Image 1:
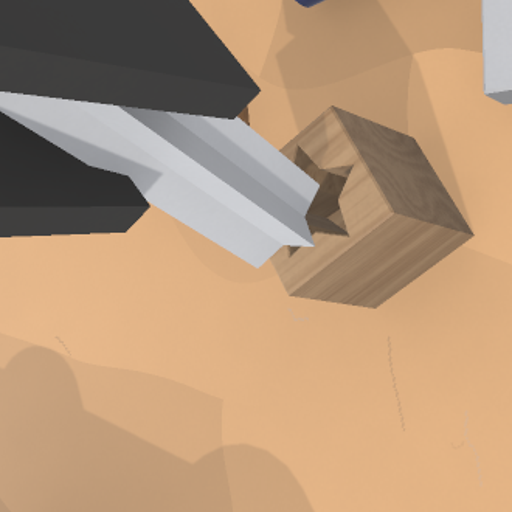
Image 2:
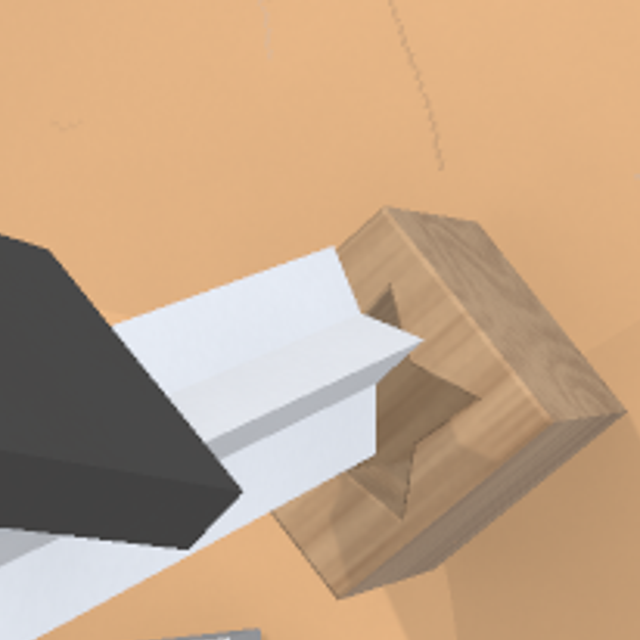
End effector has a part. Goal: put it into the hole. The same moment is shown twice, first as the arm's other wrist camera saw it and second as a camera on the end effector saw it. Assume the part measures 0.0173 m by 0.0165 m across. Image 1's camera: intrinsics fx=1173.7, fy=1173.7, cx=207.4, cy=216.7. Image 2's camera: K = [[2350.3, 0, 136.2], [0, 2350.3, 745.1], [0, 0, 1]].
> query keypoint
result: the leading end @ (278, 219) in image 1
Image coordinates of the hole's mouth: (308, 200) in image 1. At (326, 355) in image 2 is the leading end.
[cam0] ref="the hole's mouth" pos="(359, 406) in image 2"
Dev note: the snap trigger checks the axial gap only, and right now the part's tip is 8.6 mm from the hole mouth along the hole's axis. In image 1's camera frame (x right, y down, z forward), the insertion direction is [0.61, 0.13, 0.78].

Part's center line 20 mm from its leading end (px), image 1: (223, 179)
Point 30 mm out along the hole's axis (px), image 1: (203, 171)
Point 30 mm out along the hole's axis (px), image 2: (236, 417)
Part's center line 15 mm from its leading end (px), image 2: (243, 392)
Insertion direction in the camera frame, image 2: [0.39, -0.16, 0.91]
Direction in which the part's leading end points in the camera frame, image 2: [0.50, -0.33, 0.80]
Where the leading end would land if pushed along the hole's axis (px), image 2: (358, 354)
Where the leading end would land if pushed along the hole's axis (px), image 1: (306, 225)

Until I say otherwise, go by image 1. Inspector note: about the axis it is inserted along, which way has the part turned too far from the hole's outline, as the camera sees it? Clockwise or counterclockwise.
counterclockwise

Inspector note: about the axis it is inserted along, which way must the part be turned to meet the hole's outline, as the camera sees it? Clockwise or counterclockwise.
clockwise

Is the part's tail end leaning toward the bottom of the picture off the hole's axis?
No

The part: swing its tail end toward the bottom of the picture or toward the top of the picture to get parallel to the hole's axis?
Down

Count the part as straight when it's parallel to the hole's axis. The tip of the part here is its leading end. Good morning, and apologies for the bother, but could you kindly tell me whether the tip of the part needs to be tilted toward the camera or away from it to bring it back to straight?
Toward

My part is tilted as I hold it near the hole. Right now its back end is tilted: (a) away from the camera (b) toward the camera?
b

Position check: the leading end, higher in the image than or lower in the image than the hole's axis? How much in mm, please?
4.4 mm lower

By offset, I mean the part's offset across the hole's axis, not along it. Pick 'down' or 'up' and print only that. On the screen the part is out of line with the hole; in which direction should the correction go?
up
